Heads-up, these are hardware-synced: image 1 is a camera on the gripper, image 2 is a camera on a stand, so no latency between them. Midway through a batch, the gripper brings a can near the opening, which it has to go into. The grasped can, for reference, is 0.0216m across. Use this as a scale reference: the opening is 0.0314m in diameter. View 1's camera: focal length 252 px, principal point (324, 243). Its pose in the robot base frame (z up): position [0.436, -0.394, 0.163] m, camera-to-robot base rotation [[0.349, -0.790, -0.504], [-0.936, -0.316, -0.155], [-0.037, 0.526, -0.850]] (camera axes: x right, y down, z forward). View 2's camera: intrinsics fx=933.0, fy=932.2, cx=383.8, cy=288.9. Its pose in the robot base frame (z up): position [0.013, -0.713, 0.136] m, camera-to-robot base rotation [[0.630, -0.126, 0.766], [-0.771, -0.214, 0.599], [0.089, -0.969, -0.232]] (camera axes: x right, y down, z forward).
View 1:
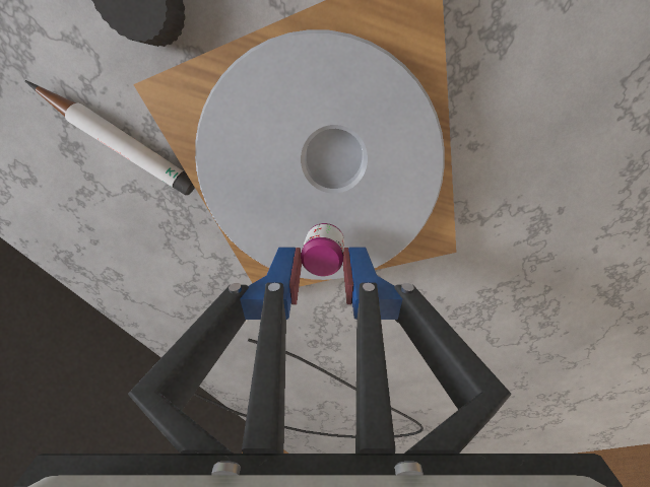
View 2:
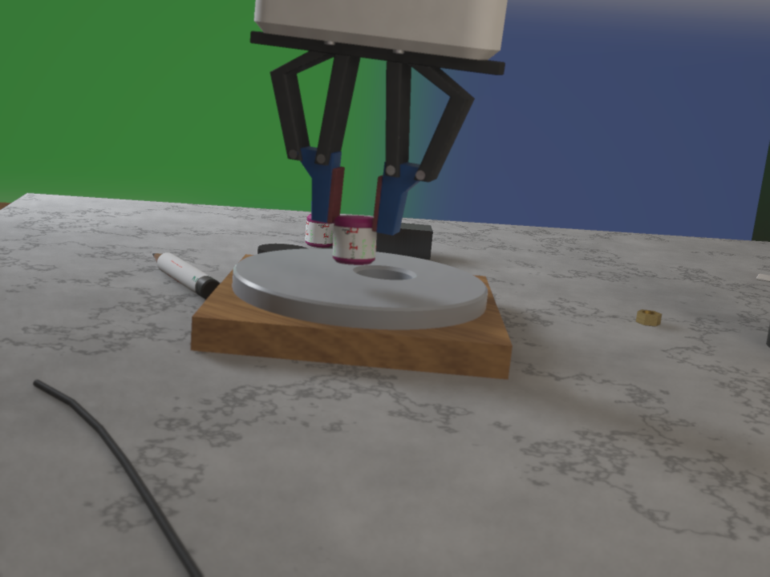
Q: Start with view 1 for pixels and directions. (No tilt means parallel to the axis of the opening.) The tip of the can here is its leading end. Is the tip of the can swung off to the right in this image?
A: Yes.

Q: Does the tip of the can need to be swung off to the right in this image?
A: No.

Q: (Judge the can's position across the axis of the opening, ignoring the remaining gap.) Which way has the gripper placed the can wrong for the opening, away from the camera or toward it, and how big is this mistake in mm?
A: Away from the camera, 41 mm.
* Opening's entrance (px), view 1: (333, 161)
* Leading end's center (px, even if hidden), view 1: (325, 239)
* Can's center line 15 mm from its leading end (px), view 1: (322, 252)
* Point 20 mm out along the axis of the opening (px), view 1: (333, 172)
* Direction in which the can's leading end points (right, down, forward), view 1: [0.09, -0.48, 0.87]
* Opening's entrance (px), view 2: (384, 272)
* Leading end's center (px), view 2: (353, 262)
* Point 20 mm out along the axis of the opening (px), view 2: (388, 236)
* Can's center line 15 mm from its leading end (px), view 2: (355, 233)
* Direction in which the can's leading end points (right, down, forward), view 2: [-0.05, 0.98, 0.17]
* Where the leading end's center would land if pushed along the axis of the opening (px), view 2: (351, 285)
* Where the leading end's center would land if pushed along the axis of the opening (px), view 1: (326, 229)

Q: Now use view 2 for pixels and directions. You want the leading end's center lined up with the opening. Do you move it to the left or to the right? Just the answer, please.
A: Right

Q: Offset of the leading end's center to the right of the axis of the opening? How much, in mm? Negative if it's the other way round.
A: -17
